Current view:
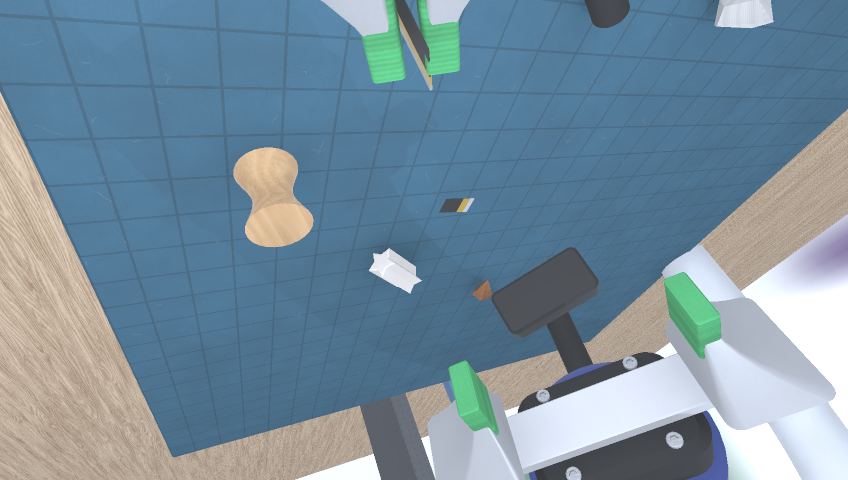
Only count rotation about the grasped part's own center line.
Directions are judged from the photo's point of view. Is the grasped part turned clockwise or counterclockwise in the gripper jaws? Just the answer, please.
Counterclockwise
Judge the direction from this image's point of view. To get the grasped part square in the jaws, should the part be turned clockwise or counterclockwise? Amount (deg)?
Clockwise, 19°
